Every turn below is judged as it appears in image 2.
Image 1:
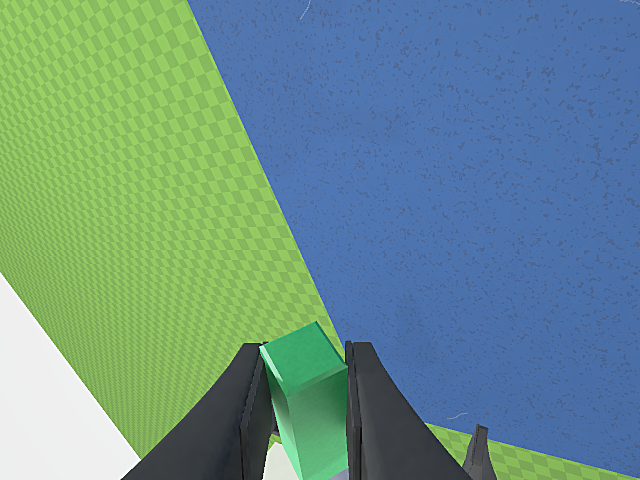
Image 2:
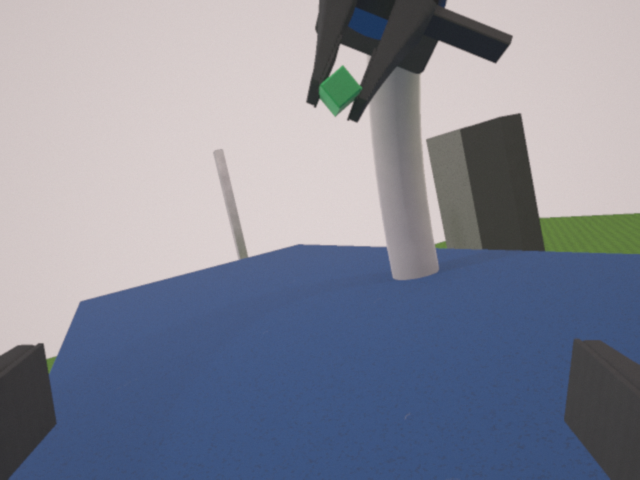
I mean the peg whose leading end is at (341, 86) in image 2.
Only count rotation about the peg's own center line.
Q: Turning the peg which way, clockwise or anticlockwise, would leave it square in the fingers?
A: Anticlockwise
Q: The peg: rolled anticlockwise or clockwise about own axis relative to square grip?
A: Clockwise
